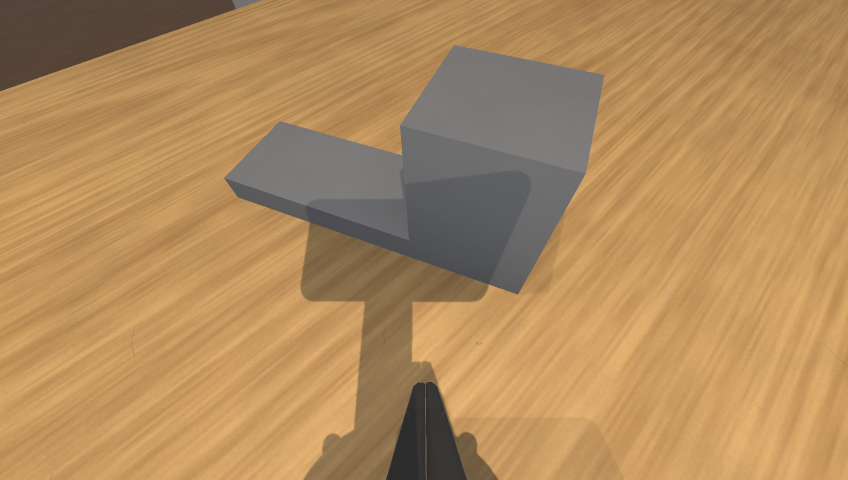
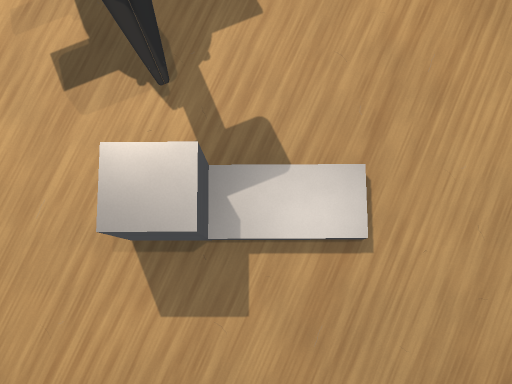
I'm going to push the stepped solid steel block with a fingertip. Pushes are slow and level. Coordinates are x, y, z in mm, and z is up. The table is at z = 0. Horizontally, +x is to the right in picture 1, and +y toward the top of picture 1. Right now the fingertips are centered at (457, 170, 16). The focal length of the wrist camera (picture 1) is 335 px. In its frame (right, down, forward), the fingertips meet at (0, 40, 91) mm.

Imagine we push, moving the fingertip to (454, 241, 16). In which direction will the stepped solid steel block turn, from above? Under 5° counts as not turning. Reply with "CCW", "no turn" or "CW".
CW

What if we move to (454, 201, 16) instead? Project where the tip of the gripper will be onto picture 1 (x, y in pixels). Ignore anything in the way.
(415, 282)

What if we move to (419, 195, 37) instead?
(276, 265)
